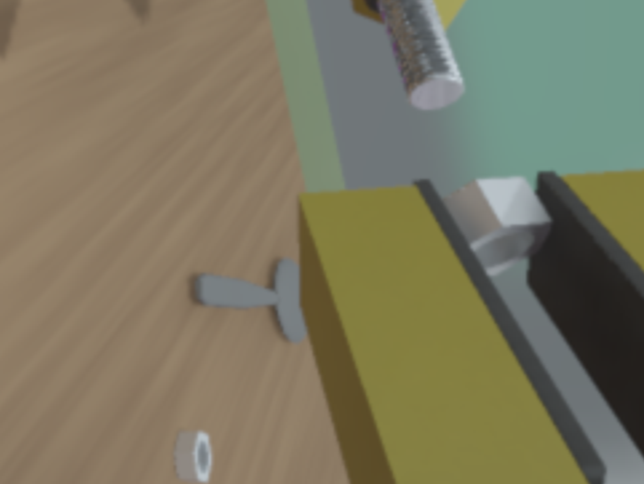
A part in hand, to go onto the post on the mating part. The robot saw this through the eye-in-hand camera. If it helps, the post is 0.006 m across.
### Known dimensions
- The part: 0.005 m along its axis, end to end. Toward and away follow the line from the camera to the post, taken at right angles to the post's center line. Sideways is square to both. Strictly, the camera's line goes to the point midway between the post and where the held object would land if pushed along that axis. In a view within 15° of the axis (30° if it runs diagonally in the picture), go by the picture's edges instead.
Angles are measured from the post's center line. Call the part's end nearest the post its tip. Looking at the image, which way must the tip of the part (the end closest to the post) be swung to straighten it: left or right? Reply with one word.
right
